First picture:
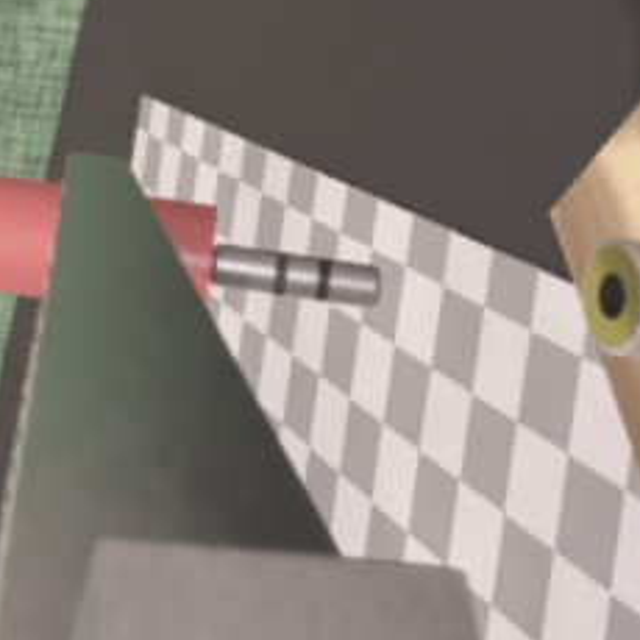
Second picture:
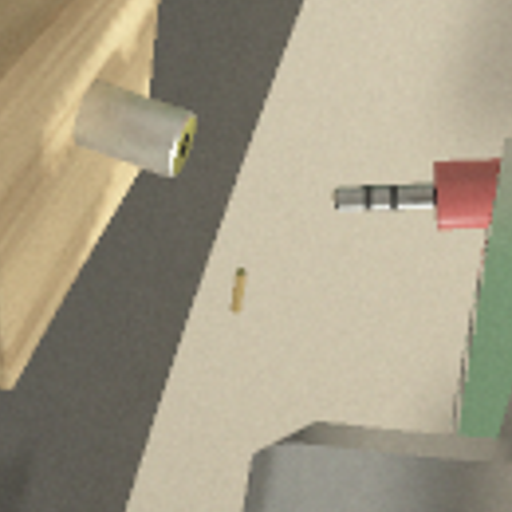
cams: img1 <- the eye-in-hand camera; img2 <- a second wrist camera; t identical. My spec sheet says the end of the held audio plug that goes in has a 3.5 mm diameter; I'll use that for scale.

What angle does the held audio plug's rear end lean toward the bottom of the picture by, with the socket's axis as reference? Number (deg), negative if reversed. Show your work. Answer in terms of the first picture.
Tip at x=379, y=287
30 mm back along its center line: x=20, y=235
If it were straight, that would be at x=28, y=253
The difference has a component of 16.4 px toward the top of the picture
At about 12.63 px/mm, that's 16.4 / 12.63 = 1.3 mm
Its rear end leans asin(1.3 / 30) = 2° that way, so its tip points toward the bottom of the picture
Answer: -2
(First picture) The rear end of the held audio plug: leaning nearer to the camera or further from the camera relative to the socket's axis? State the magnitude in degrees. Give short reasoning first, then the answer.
If it were straight, the held audio plug would be seen about 63° from end-on
It's seen about 82° from end-on
Its rear end leans 82 - 63 = 19° further from the camera, so its tip points nearer to the camera
Answer: Further, 19°
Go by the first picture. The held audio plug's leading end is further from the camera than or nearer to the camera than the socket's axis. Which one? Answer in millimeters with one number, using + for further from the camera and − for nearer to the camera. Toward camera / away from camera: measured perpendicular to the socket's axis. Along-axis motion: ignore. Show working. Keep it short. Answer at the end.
The first picture: tip at x=379, y=287, socket at x=612, y=296
The second picture: tip at x=334, y=199, socket at x=184, y=145
Let g be the gap along the axis, d the offset away from the first picture's camera, and s the offset downward in the first picture
s ≈ 1.2 mm
In the first picture it looks 18.1 mm out along the axis: 0.83 g + 0.56 d = 18.1
In the second picture it looks 0.8 mm across the axis (down is positive): -0.99 d + 0.13 s = 0.8
Solving: g = 22.2 mm, d = -0.7 mm
Answer: -0.7
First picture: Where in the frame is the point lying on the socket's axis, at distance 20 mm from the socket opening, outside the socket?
x=402, y=275
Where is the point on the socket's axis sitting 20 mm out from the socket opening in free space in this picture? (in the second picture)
x=319, y=189
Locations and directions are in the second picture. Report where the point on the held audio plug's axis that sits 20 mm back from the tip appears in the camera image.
x=479, y=193
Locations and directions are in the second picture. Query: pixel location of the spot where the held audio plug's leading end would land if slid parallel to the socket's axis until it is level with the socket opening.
x=180, y=150
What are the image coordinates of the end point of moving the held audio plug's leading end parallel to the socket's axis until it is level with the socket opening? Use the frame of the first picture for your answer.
x=616, y=311
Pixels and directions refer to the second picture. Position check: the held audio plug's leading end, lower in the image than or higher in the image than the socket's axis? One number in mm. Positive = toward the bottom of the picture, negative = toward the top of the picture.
0.8
